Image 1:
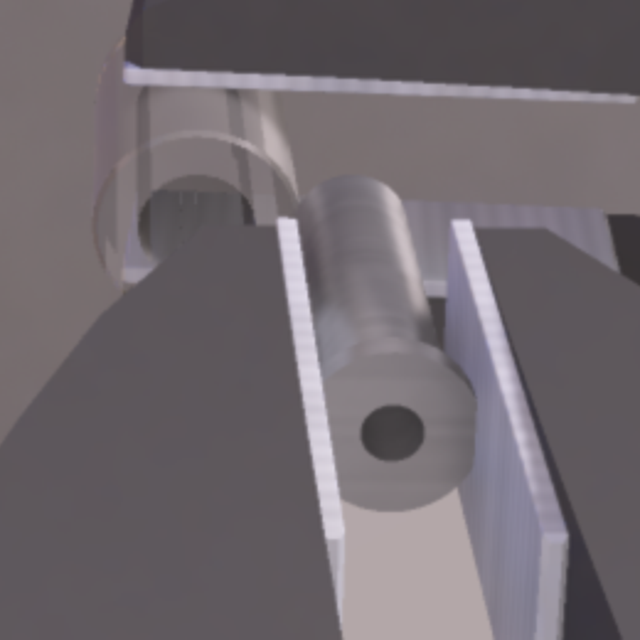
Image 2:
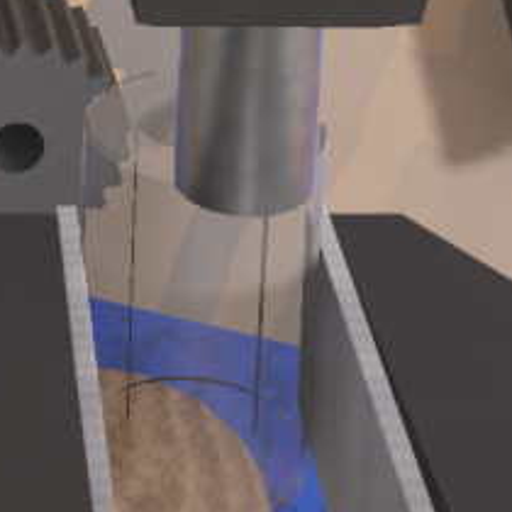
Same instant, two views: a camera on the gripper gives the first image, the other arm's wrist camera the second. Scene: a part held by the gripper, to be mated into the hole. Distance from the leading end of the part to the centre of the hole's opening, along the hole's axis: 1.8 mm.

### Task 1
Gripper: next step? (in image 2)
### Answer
Move the part 2.6 mm left and 11.2 mm away from the camera. Then guide it straight in.
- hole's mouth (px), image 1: (196, 228)
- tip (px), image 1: (350, 226)
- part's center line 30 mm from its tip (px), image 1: (391, 428)
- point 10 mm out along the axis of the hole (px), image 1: (200, 288)
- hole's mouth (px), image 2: (204, 120)
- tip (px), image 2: (243, 181)
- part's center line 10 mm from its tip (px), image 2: (250, 33)
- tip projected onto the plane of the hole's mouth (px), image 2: (242, 208)
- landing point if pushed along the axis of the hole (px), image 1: (348, 216)
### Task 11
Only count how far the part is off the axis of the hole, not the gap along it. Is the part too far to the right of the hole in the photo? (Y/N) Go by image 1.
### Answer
Y
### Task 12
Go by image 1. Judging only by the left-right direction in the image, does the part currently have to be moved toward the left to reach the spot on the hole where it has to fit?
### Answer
Yes
